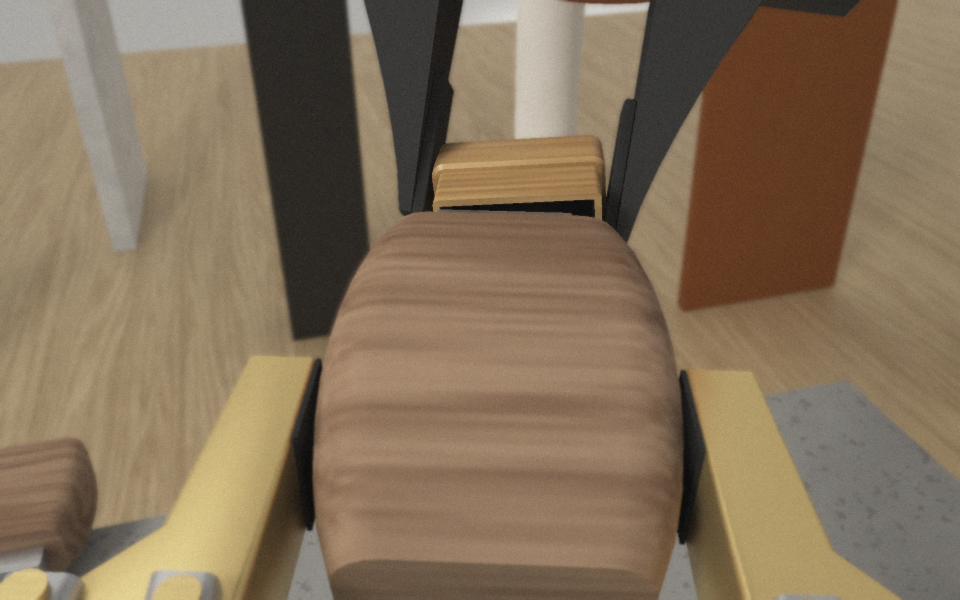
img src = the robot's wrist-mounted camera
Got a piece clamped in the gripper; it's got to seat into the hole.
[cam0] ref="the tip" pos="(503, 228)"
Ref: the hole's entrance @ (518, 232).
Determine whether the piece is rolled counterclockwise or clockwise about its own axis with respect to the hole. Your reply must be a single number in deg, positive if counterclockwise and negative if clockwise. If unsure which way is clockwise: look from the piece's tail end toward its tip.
-6
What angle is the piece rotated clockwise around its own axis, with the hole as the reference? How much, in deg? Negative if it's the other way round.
6
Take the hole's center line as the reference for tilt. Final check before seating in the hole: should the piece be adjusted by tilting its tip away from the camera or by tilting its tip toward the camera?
It should be adjusted by tilting its tip 13° away from the camera.
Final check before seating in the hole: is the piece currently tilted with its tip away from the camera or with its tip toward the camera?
It is tilted with its tip 13° toward the camera.
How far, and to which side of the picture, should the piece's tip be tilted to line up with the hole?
2° to the right
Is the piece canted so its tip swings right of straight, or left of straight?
Left
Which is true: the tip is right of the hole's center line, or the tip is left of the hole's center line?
Left
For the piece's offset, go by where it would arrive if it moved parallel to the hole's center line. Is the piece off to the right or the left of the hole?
It's off to the left.
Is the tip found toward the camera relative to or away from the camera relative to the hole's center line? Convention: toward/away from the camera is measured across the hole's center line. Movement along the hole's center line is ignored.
Toward
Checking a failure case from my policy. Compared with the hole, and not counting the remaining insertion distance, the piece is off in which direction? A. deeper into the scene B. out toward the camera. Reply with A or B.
B
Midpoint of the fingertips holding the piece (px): (498, 410)
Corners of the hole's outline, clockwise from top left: (439, 206), (594, 199), (595, 257), (446, 264)
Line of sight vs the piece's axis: 41°
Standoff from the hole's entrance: 0.001 m
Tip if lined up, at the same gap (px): (518, 236)
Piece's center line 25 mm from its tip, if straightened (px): (497, 304)
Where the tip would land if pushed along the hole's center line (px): (504, 225)
